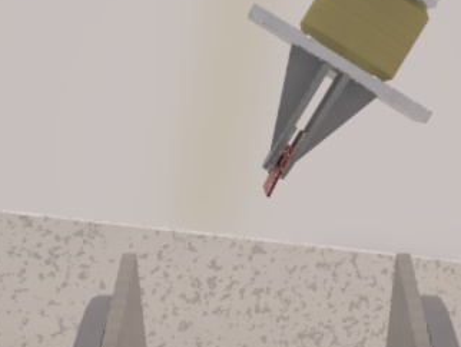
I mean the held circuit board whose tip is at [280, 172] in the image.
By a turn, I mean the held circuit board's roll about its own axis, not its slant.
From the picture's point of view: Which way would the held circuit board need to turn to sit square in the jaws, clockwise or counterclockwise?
clockwise

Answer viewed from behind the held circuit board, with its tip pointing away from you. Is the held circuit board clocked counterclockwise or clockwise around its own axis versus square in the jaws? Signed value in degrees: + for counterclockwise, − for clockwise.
-5.0

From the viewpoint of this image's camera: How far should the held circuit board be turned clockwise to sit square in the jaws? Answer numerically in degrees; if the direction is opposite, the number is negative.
5.0
